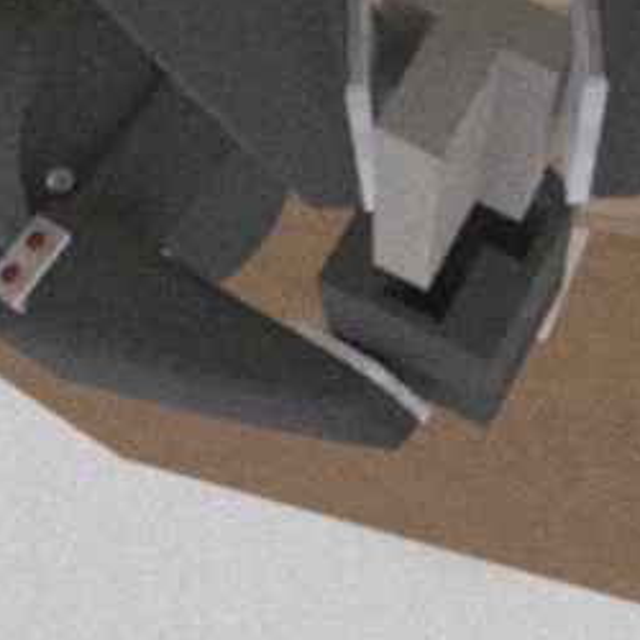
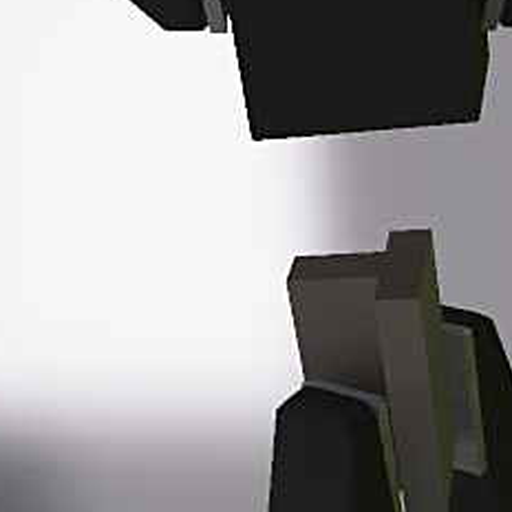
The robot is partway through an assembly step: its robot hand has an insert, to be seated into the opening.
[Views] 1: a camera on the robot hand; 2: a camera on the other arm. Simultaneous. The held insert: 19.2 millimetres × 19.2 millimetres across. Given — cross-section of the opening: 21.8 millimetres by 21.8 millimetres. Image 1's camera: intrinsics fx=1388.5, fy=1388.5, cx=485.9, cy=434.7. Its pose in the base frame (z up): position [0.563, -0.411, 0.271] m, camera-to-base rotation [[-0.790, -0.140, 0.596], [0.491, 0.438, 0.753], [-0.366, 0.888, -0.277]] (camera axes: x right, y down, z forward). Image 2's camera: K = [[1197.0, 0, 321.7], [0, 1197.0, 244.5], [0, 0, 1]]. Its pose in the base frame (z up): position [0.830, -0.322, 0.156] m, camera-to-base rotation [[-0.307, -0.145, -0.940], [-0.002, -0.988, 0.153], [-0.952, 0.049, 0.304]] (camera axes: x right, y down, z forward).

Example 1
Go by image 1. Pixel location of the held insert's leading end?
(436, 210)
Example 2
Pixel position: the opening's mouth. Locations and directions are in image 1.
(446, 239)
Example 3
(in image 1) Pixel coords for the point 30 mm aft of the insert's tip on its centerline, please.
(449, 97)
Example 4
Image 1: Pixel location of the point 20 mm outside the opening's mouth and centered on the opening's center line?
(443, 175)
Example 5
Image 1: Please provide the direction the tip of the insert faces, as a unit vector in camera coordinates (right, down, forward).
[-0.08, 0.22, 0.97]
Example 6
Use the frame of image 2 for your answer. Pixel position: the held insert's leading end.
(357, 265)
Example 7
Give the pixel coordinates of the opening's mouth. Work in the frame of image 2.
(378, 98)
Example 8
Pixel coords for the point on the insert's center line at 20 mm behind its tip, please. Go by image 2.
(375, 382)
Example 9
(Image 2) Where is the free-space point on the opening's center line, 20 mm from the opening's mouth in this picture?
(396, 240)
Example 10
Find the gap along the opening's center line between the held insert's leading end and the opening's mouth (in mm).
24.4 mm
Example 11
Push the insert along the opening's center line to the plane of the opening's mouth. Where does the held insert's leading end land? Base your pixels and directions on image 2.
(332, 96)
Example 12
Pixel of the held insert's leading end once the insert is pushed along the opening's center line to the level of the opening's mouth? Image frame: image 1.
(441, 285)
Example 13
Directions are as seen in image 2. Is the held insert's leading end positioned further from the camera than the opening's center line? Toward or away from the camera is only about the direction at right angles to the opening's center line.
yes
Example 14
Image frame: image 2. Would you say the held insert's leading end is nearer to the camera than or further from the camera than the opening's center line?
further
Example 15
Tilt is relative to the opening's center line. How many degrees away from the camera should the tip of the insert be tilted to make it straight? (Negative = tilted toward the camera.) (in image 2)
5°
